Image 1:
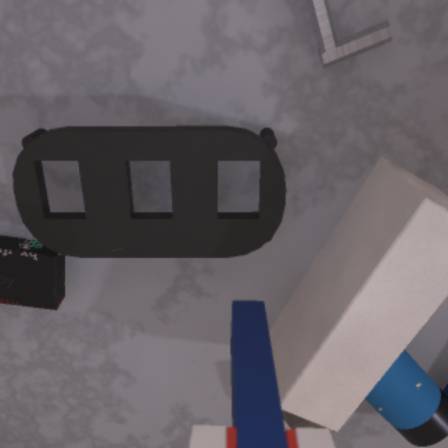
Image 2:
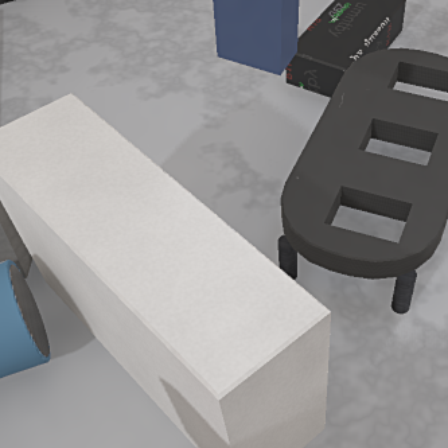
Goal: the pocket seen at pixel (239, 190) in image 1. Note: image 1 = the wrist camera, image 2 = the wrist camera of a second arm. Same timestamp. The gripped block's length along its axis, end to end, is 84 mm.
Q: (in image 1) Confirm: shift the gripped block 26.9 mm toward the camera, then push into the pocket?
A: Not yet. Swing the gripped block's tail end 3 deg away from the camera, pivoting on its leading end. Then make that move, and slide it straight in.
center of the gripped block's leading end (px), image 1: [246, 322]
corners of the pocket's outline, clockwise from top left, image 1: [217, 160], [261, 160], [259, 218], [217, 218]
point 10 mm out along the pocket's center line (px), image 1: [239, 199]
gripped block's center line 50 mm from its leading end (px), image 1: [256, 438]
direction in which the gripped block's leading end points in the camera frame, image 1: [0.00, -0.44, 0.90]
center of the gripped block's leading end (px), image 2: [257, 54]
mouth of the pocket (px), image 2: [368, 213]
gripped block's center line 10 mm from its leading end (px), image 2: [256, 8]
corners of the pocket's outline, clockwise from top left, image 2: [341, 185], [412, 203], [398, 242], [323, 223]
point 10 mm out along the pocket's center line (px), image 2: [372, 184]
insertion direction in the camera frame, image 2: [-0.01, 0.56, 0.83]
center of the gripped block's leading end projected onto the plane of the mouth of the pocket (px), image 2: [267, 192]
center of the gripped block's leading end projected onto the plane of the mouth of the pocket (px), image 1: [243, 265]
